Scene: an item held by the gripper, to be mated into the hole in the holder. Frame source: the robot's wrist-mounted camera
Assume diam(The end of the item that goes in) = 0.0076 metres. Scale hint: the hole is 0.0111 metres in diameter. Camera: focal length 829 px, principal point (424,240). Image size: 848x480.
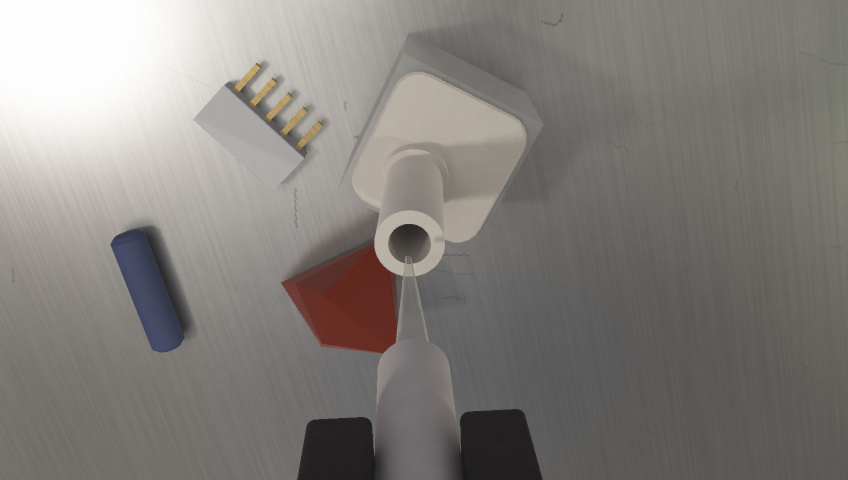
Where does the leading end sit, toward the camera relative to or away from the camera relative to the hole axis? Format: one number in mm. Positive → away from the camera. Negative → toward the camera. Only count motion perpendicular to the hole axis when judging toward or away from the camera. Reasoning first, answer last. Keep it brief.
Leading end at (408,258), hole at (409,244)
Gap along the axis ≈ 11.3 mm
Pushed straight in, it lands at (409,242)
Its miss has a component of 1.8 px toward the camera
Scale that way ≈ 3.61 px/mm
Offset = 1.8 / 3.61 = 0.5 mm
So: -0.5
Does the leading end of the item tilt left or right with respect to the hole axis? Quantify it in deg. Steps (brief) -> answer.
Leading end at (408,258)
50 mm back along its center line: (412,355)
If it were straight, that would be at (400,355)
The difference has a component of 12.1 px right
At about 5.27 px/mm, that's 12.1 / 5.27 = 2.3 mm
Its rear end leans asin(2.3 / 50) = 3° that way, so its leading end points left
So: 3 degrees left
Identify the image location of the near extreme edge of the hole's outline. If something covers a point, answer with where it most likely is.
(411,223)
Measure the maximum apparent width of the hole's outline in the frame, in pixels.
43
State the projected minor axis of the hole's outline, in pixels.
40
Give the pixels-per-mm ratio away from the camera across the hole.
3.6
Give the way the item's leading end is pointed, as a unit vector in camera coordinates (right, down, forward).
[-0.04, -0.35, 0.94]
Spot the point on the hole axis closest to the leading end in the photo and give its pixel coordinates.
(408,260)
